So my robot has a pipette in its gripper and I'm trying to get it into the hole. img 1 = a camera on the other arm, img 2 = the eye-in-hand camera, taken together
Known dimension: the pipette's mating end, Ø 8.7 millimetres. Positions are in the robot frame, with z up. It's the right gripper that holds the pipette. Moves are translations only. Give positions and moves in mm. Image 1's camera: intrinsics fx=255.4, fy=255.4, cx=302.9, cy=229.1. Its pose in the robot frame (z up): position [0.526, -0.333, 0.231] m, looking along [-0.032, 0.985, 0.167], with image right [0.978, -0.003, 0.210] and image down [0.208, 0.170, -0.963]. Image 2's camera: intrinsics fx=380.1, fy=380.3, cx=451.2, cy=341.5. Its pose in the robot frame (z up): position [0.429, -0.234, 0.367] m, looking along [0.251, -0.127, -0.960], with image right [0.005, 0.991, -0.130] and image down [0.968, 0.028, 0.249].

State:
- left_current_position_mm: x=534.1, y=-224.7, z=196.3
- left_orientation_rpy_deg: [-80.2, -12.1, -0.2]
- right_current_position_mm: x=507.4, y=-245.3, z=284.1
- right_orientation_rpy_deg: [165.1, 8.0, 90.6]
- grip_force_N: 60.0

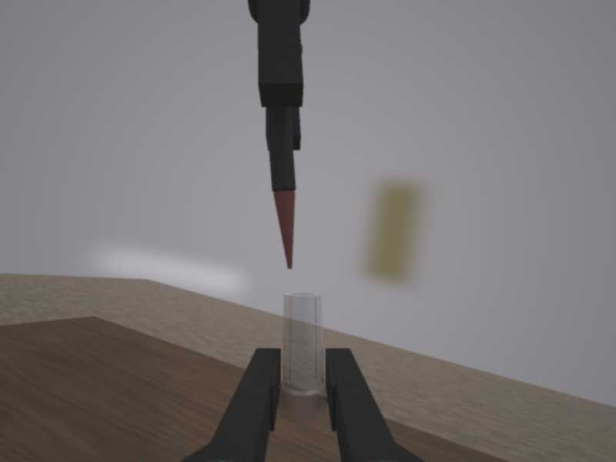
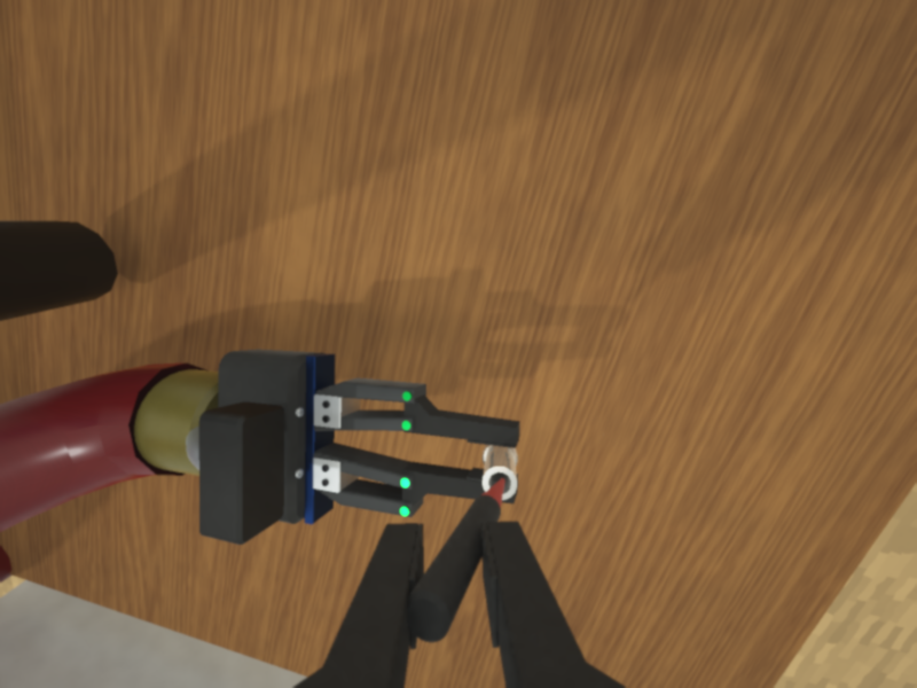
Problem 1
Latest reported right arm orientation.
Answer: [165.1, 8.0, 90.6]
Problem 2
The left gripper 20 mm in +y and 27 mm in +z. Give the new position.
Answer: x=534.1, y=-204.7, z=223.3
